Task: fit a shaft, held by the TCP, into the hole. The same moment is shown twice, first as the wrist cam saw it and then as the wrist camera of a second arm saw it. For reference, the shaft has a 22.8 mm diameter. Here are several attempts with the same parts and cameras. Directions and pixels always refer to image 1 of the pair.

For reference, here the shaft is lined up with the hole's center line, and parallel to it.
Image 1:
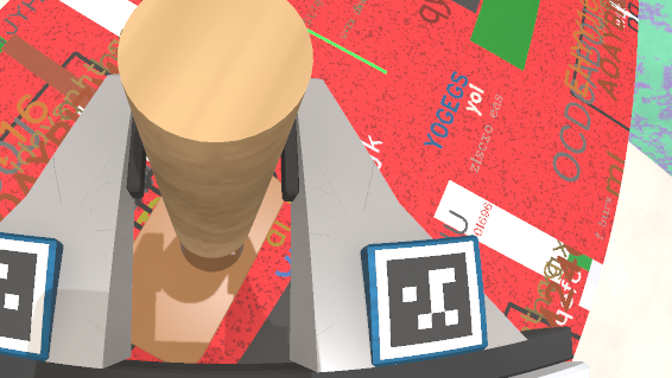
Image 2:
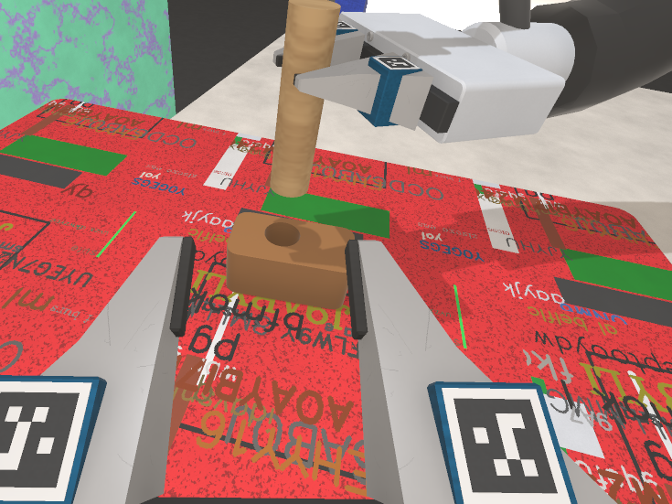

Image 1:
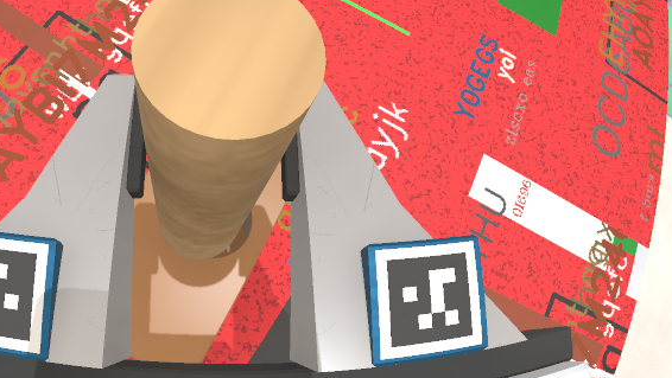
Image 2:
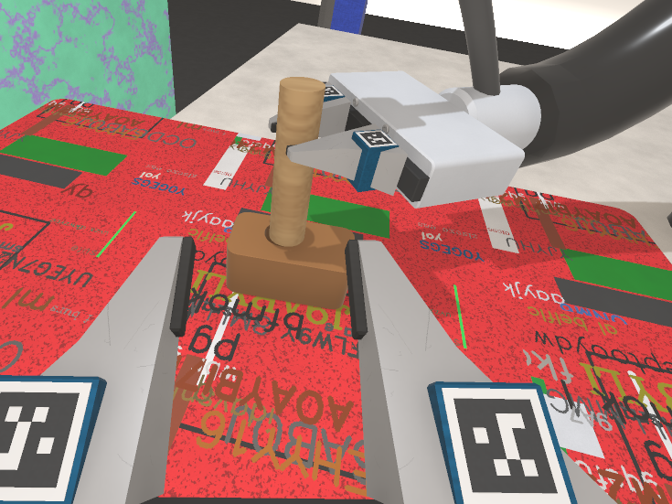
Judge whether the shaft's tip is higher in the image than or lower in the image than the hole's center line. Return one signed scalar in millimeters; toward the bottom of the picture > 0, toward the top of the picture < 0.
1.2

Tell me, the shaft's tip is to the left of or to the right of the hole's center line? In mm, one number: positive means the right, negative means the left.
-4.1

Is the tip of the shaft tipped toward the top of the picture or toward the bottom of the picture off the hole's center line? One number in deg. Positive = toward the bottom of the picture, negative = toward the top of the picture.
1
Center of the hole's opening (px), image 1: [212, 219]
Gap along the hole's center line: 2.6 mm
